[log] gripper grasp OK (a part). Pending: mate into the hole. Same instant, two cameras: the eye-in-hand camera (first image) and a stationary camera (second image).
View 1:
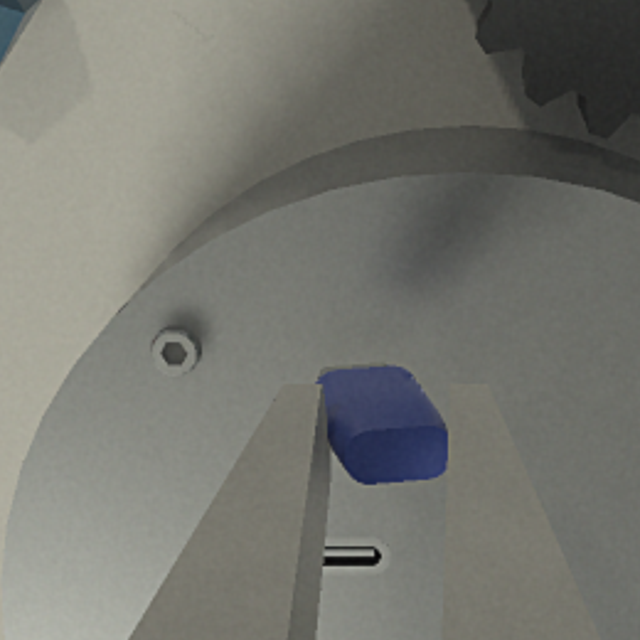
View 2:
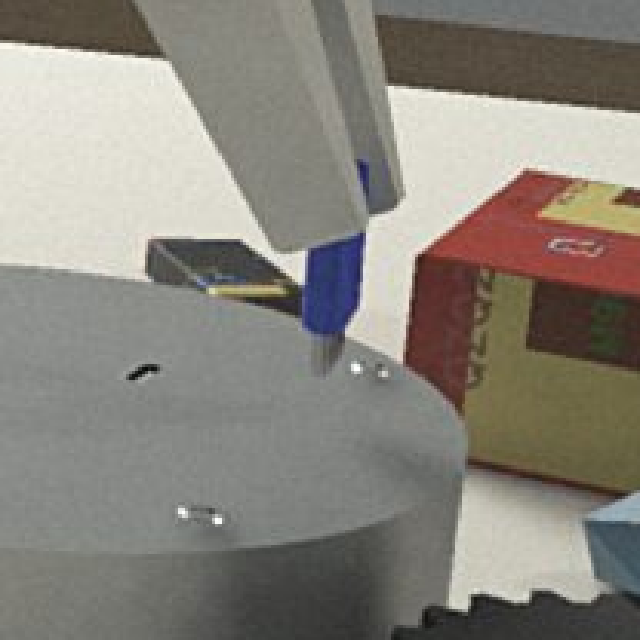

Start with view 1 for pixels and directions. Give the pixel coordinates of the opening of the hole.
(346, 556)

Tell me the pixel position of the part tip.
(354, 374)

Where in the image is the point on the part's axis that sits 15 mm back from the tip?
(376, 414)

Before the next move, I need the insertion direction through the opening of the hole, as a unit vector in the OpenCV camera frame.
[0.00, -0.33, 0.94]

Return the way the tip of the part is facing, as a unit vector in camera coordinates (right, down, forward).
[-0.24, -0.28, 0.93]

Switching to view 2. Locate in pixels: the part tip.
(326, 362)

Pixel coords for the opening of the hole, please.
(143, 373)

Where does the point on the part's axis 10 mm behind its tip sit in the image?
(331, 296)

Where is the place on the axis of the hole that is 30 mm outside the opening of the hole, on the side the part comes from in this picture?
(165, 160)

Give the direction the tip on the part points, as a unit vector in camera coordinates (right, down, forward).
[-0.04, 0.92, 0.40]

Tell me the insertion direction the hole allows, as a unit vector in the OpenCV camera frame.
[-0.09, 0.98, 0.17]

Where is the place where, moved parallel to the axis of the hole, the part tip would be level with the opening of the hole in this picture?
(320, 417)

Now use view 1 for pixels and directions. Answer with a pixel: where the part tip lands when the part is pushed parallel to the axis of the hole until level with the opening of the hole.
(360, 354)

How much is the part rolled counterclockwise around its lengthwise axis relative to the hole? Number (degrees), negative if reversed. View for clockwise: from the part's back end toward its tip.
0

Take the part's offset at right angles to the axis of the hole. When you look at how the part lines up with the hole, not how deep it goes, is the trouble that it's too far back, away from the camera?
No

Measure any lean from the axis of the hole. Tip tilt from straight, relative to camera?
6° away from the camera.

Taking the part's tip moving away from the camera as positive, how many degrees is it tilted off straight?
6°

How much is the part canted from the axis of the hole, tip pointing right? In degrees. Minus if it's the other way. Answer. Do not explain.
-13

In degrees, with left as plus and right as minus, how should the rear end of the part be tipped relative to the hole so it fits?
+13°
